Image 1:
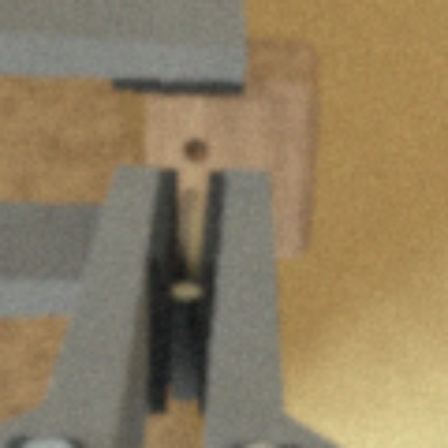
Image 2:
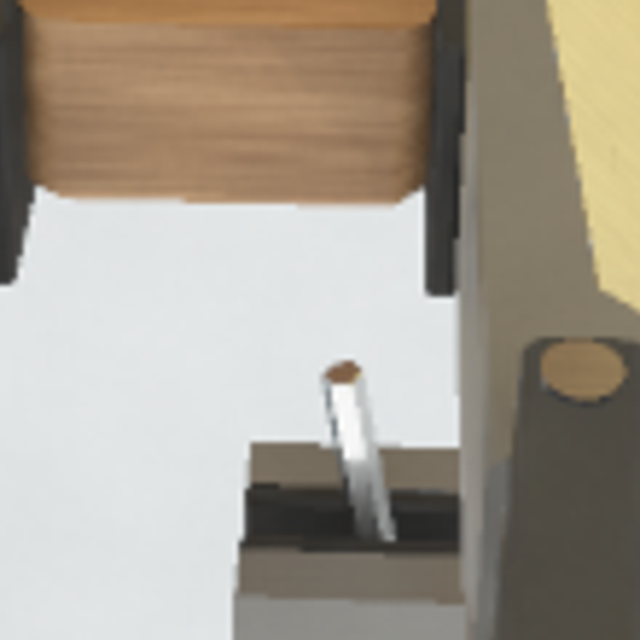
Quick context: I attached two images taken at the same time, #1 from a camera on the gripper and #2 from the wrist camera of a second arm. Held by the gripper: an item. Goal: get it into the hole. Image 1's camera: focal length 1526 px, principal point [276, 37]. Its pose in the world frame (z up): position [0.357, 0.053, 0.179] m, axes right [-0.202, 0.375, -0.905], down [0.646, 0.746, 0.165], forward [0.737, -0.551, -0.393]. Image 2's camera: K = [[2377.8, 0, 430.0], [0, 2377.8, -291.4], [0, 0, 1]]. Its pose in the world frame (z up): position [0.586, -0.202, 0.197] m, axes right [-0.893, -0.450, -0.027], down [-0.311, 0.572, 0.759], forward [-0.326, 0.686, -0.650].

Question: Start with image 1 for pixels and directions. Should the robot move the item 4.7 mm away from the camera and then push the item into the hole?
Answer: No. Tilt the item's rear end 10° away from the camera, pivoting on its tip. Then make that move, and guide it straight in.

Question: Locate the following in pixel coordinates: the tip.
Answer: [192, 197]

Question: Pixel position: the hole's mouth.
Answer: [195, 150]

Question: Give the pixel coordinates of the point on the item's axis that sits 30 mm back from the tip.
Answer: [186, 301]

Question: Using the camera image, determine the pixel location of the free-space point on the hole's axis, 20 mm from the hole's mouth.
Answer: [186, 228]

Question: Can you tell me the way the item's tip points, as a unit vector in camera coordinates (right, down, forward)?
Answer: [-0.03, -0.28, 0.96]

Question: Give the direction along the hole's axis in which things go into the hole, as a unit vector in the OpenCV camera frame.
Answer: [0.02, -0.43, 0.90]

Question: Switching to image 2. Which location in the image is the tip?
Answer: [341, 372]

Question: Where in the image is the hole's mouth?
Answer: [285, 162]

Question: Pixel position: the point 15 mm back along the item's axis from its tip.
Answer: [369, 516]

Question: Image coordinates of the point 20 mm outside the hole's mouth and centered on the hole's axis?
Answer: [281, 379]

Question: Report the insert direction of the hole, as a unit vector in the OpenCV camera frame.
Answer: [0.04, -0.92, -0.40]

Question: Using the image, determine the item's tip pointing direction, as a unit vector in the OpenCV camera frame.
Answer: [-0.13, -0.89, -0.43]

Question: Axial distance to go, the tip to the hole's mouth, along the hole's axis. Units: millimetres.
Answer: 19.8 mm

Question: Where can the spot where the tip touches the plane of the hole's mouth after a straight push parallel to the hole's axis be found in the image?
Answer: [348, 158]

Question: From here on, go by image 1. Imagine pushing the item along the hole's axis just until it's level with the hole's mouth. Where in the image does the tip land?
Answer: [201, 122]
